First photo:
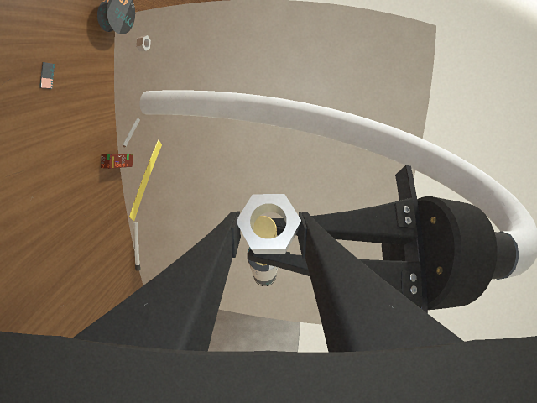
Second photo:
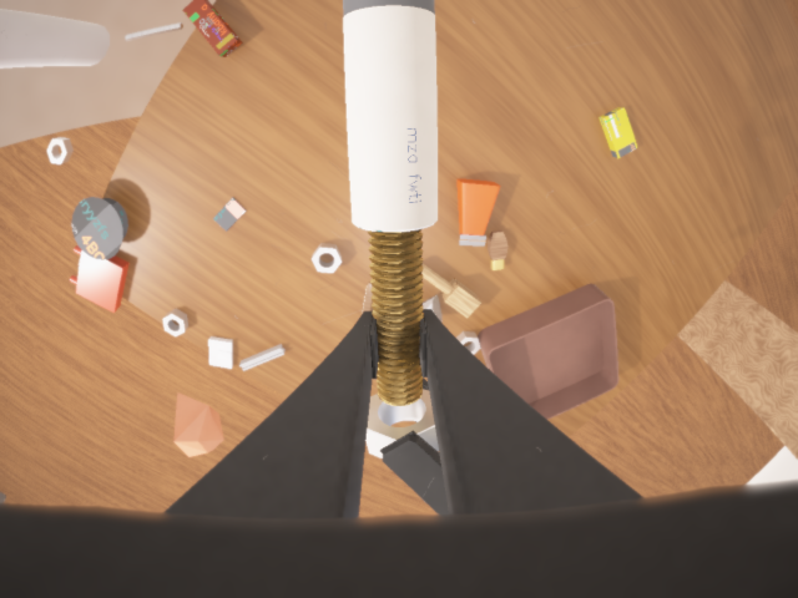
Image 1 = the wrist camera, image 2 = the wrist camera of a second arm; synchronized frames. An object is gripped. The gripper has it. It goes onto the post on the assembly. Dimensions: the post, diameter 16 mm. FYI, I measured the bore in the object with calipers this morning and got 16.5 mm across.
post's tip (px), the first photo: (261, 229)
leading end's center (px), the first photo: (270, 227)
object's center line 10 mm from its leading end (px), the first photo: (268, 222)
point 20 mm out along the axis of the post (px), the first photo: (260, 215)
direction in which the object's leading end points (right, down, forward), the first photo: [0.06, 0.32, 0.94]
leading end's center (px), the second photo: (401, 410)
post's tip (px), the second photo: (400, 393)
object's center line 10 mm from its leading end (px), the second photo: (404, 429)
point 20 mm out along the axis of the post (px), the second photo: (401, 434)
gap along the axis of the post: 4.2 mm
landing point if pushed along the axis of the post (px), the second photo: (401, 400)
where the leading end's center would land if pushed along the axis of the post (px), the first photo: (270, 230)
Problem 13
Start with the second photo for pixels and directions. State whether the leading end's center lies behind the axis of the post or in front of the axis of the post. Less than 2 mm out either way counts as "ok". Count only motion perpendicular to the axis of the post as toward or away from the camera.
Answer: in front
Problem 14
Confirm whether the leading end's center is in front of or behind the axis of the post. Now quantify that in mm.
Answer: 4.3 mm in front
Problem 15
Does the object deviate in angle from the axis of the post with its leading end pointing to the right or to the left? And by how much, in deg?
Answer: 5 deg left
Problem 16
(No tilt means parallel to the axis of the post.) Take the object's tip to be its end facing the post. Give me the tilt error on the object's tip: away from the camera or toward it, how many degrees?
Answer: Toward the camera, 4°
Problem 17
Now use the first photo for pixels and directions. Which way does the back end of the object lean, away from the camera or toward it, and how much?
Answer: Toward the camera, 5 degrees.
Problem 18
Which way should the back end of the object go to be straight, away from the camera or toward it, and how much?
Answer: Away from the camera, 5 degrees.
